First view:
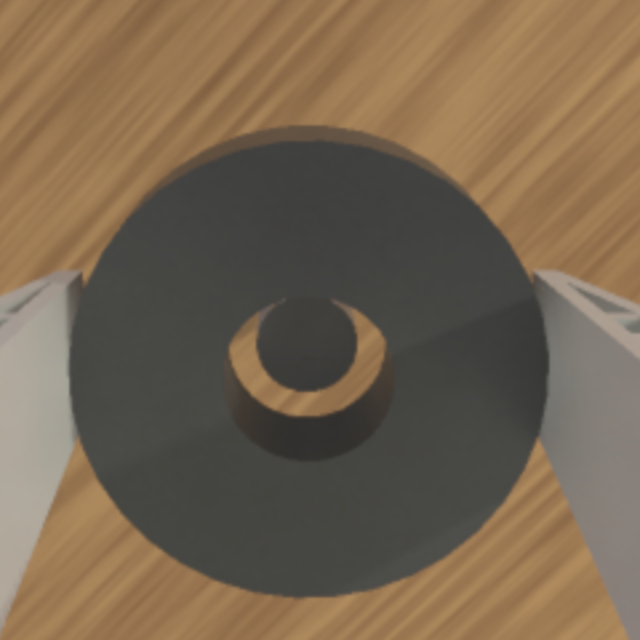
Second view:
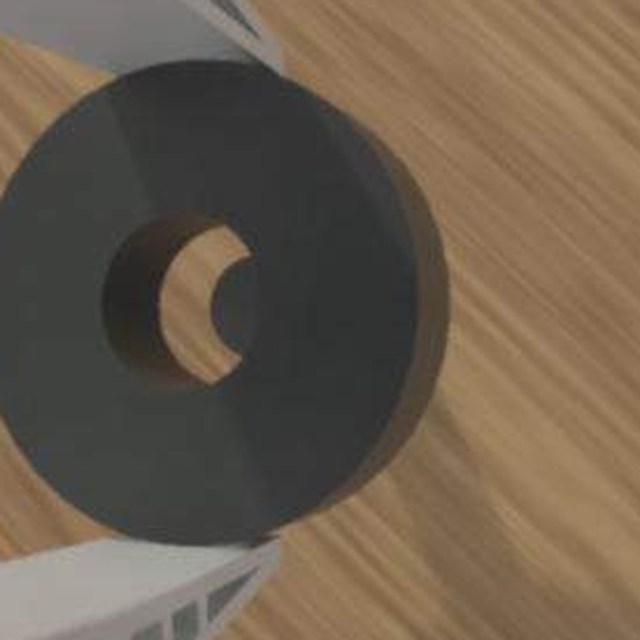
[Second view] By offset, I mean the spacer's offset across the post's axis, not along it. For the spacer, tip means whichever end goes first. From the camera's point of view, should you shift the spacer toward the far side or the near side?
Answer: The near side
